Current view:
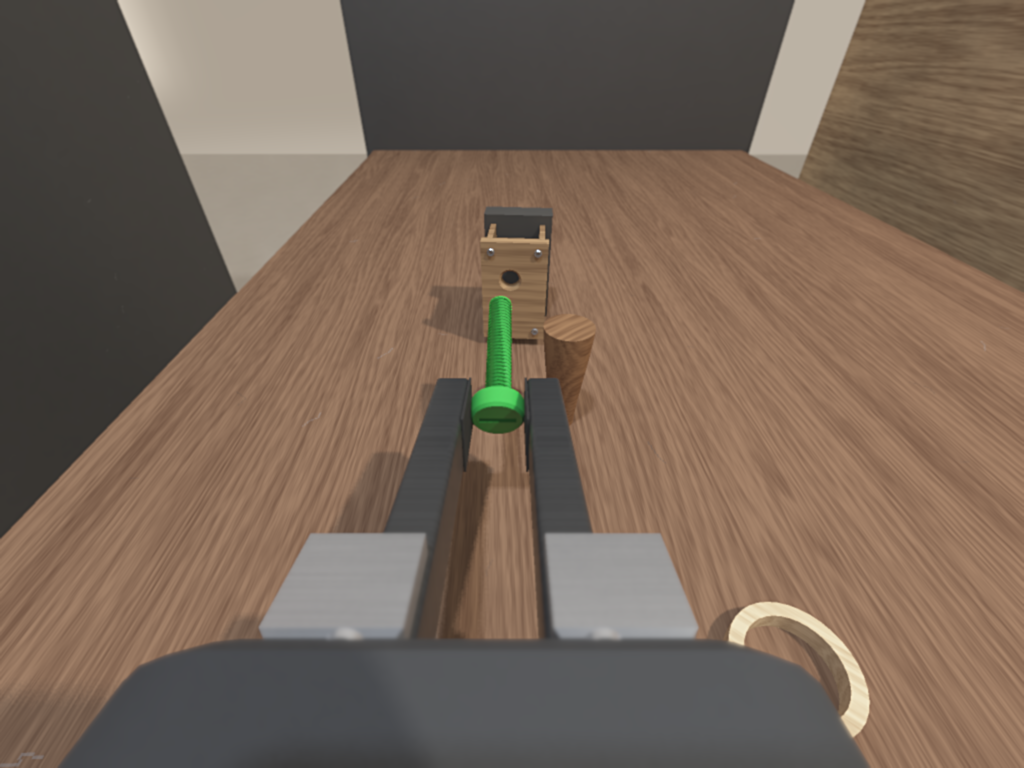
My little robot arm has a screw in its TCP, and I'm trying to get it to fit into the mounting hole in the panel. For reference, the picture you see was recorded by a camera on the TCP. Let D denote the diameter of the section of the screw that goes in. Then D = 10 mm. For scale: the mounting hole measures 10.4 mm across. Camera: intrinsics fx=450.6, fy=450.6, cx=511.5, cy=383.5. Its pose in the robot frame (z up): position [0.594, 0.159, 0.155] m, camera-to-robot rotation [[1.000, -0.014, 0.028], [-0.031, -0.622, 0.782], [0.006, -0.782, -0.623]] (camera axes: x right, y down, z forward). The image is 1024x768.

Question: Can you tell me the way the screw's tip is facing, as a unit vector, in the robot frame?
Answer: [0.03, 0.98, 0.20]
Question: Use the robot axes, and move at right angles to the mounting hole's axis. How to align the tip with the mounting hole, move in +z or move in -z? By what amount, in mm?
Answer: -z, 17 mm
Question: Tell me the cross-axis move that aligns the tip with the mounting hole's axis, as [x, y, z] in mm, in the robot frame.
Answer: [0.4, 0.0, -17.1]
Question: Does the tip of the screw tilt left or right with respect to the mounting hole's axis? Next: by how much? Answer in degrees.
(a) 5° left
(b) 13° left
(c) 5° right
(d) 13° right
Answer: a
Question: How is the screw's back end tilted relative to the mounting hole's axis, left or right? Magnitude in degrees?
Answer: right, 5°
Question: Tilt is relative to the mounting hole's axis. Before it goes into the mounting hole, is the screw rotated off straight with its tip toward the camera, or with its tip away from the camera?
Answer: It's rotated with its tip toward the camera.
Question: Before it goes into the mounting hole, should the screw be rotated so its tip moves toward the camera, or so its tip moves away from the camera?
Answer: It should be rotated so its tip moves away from the camera.
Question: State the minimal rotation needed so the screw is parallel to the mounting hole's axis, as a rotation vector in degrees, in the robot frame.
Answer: [-12, 1, -4]
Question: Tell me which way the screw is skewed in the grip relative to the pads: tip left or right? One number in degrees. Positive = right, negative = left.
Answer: 0
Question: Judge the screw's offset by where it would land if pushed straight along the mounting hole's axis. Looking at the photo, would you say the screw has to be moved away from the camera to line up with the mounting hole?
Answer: Yes
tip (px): (500, 304)
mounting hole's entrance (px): (510, 280)
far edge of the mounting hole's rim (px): (508, 288)
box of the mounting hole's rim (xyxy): [500, 271, 519, 288]
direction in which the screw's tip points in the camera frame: [0.00, -0.77, 0.64]
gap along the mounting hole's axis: 59 mm
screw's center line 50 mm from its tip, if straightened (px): (488, 374)
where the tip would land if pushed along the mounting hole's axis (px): (509, 250)
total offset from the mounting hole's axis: 17 mm
